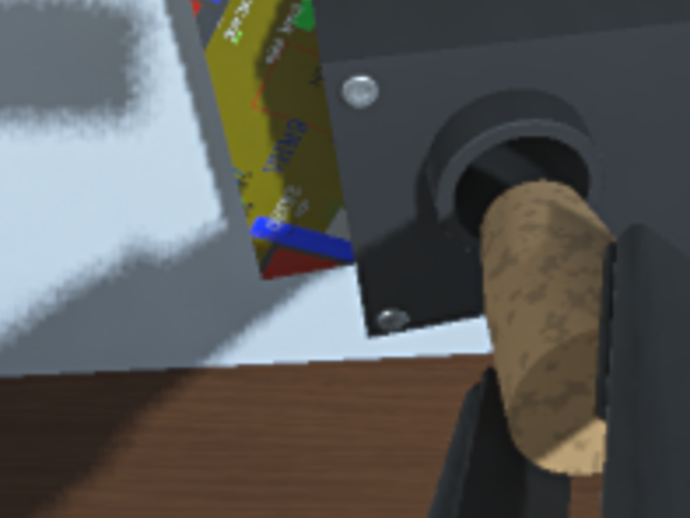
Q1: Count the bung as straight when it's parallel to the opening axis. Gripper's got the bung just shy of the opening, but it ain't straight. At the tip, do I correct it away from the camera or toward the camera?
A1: Toward

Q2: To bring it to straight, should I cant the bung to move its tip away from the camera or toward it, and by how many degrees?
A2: Tip toward the camera, 8°
